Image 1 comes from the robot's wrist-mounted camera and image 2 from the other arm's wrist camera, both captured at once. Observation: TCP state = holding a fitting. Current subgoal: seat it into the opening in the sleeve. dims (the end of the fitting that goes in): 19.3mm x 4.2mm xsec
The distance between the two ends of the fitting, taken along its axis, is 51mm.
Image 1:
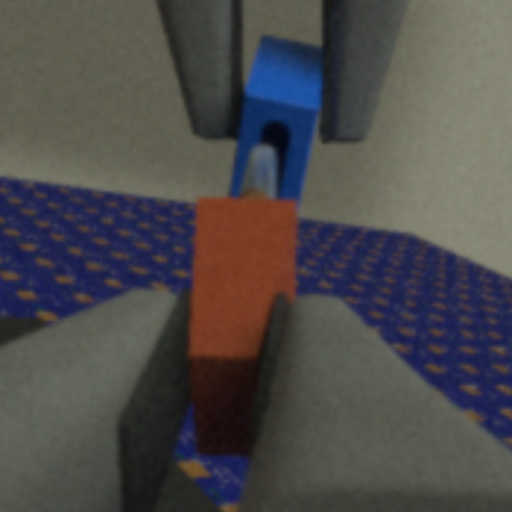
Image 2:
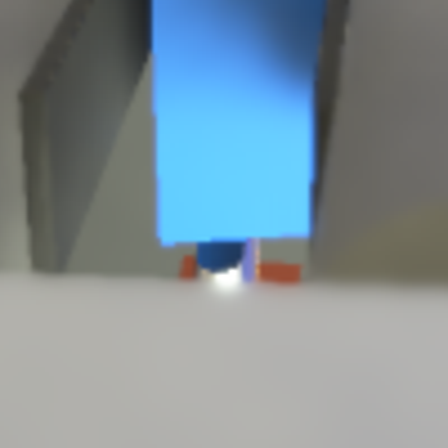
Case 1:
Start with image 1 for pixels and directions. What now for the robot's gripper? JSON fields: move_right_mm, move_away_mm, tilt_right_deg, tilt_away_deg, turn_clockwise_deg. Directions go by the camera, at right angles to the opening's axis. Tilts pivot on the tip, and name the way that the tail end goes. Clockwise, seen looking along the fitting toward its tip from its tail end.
{"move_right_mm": 0.0, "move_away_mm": 0.2, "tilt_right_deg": 0, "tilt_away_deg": 0, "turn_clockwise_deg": 10}

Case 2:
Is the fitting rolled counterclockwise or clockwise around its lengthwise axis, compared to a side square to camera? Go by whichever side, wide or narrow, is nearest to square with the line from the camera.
Counterclockwise

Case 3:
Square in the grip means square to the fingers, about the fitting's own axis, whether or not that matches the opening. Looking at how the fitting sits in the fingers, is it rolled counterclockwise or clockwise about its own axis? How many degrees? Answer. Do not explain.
0.0 deg

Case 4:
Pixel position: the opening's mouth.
(268, 176)

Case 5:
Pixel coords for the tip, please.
(264, 199)

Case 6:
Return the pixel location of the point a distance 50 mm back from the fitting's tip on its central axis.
(226, 400)

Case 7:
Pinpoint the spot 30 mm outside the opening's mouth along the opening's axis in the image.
(251, 268)

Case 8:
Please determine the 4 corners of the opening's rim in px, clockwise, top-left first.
(262, 118), (293, 124), (273, 231), (244, 225)

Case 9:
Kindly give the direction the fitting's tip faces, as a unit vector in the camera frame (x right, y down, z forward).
[0.03, -0.53, 0.84]

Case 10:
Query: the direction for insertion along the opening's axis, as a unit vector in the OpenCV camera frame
[0.03, -0.53, 0.84]

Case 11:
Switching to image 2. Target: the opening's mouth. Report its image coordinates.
(230, 115)

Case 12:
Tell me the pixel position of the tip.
(230, 190)

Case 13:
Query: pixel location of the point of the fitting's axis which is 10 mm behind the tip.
(229, 263)

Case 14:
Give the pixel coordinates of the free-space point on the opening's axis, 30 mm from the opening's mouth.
(228, 333)

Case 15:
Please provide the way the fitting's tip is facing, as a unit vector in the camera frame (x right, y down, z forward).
[0.07, -0.80, -0.59]

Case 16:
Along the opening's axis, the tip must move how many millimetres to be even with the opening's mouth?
9.0 mm

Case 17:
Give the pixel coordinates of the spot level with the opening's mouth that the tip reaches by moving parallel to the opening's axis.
(230, 117)

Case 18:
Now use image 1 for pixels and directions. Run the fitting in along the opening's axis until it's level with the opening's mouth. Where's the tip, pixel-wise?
(268, 175)
